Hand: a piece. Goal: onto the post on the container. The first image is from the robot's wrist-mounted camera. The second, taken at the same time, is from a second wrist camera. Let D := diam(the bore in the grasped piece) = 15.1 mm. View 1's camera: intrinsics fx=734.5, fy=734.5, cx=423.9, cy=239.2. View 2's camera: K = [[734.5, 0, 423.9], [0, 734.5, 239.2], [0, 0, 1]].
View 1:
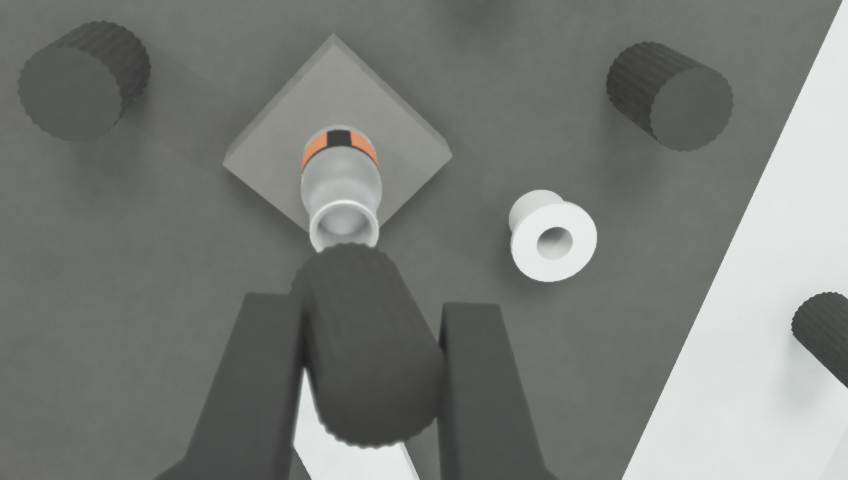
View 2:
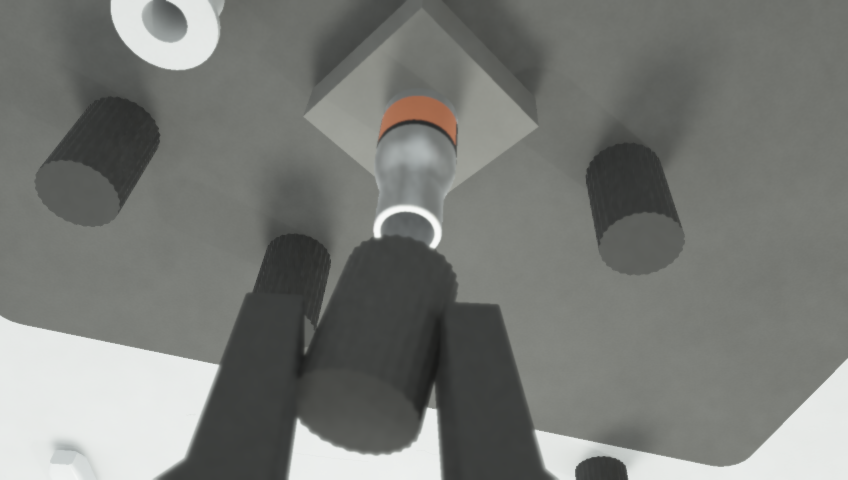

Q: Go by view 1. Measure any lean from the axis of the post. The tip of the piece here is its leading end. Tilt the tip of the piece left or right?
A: Right
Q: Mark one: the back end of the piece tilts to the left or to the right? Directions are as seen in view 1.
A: right
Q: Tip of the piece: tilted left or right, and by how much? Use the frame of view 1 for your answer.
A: Left by 9.1°
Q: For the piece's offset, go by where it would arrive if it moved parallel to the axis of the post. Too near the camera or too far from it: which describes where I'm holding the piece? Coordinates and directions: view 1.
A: Too far from it.
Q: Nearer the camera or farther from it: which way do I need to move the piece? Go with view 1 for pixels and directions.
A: Nearer the camera.
